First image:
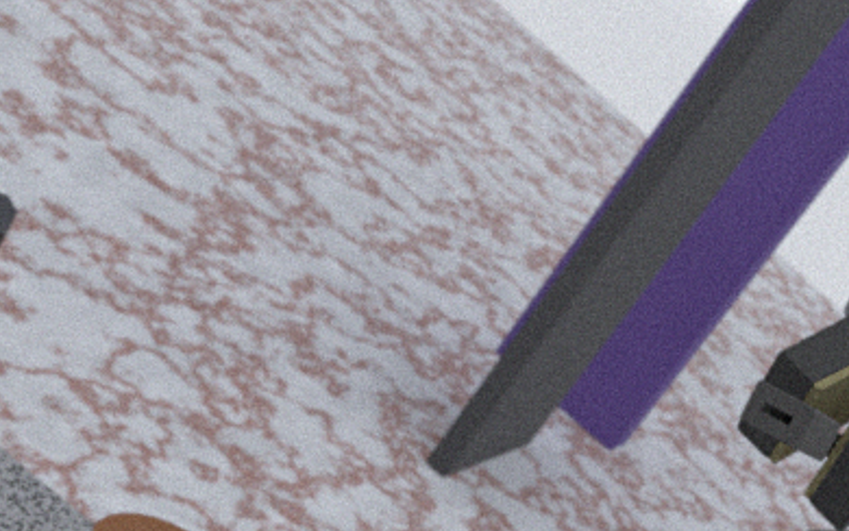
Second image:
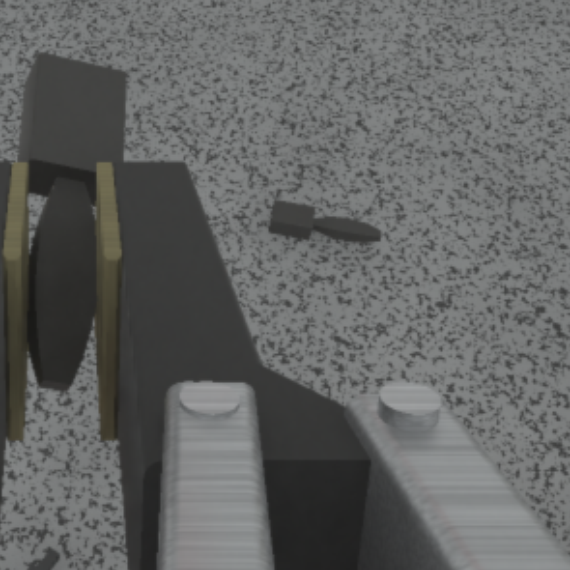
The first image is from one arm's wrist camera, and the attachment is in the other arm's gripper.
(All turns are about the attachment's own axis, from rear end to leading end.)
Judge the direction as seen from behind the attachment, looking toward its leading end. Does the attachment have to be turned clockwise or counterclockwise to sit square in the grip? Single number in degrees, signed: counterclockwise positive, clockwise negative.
16.5
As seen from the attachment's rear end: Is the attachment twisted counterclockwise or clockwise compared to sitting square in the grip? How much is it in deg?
Clockwise, 16.5 degrees
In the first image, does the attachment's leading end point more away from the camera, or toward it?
Toward
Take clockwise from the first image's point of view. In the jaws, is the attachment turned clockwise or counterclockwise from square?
Counterclockwise
